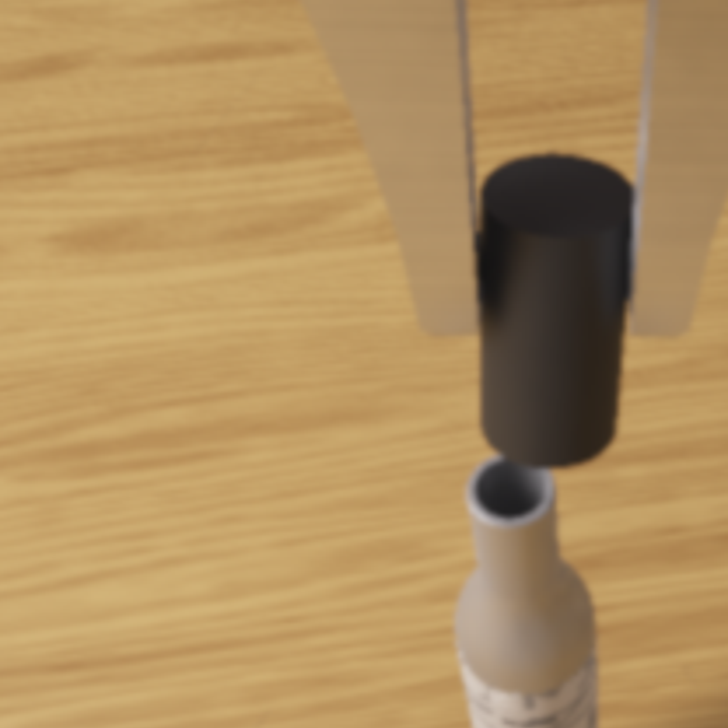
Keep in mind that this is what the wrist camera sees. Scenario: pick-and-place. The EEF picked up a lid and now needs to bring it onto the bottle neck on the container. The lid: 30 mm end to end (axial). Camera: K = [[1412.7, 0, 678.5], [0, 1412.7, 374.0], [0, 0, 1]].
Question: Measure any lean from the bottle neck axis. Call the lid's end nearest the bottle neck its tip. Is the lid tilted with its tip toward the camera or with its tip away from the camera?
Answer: It's tilted 13° with its tip toward the camera.
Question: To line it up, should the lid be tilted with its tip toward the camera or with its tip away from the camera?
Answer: Tilt it 13° with its tip away from the camera.
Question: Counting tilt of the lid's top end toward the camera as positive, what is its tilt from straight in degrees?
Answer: -13°
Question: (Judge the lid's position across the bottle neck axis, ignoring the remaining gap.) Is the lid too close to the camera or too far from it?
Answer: Too close
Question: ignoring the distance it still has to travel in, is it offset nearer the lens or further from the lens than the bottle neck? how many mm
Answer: nearer the lens, 3.7 mm
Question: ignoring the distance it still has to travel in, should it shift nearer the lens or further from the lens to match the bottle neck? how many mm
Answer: further from the lens, 3.7 mm
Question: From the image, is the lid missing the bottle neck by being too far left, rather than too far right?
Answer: No
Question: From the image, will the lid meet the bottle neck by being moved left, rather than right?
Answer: Yes
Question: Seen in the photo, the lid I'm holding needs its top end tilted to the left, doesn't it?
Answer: Yes
